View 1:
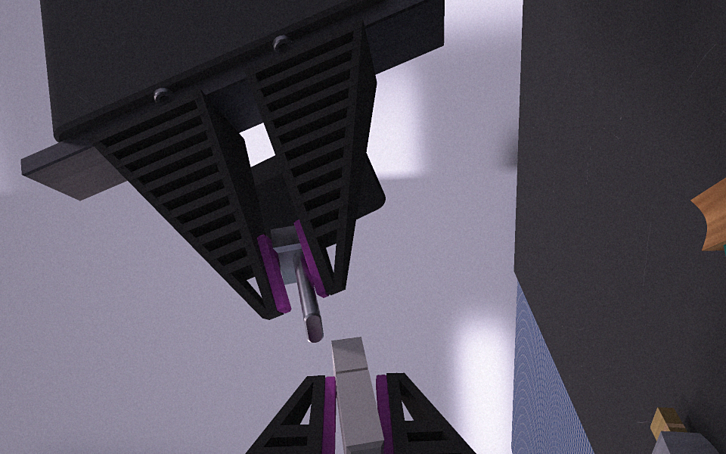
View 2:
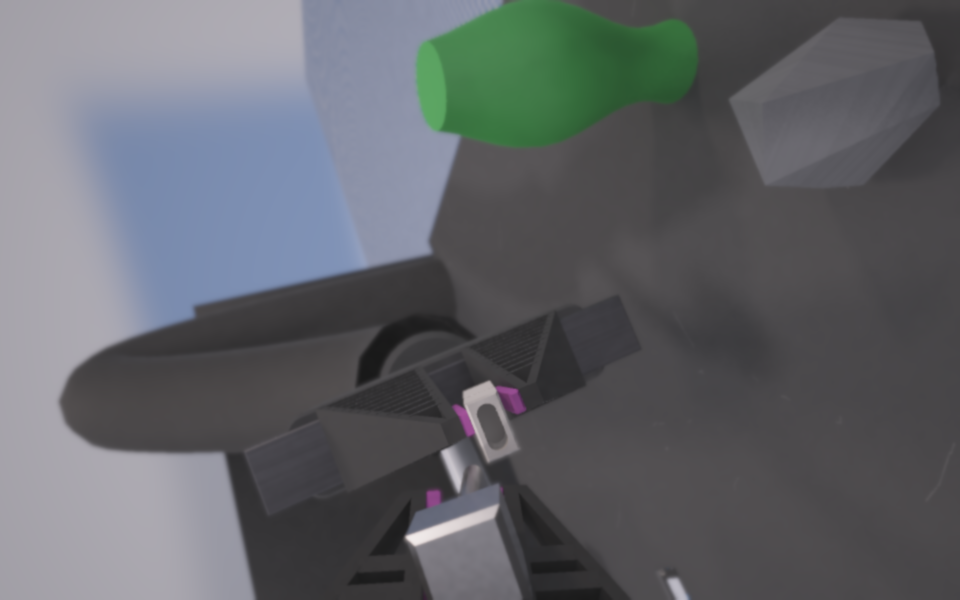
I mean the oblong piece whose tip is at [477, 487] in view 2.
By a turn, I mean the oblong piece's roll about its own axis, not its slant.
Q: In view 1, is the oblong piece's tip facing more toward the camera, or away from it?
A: toward
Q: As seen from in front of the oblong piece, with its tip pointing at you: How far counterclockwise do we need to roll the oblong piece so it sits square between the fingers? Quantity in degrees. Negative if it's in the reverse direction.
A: 17
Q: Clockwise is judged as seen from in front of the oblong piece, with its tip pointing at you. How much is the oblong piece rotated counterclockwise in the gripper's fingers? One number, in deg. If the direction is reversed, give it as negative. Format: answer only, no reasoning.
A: -17
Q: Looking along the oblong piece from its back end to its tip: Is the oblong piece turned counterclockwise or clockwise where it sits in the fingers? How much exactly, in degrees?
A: counterclockwise, 17 degrees
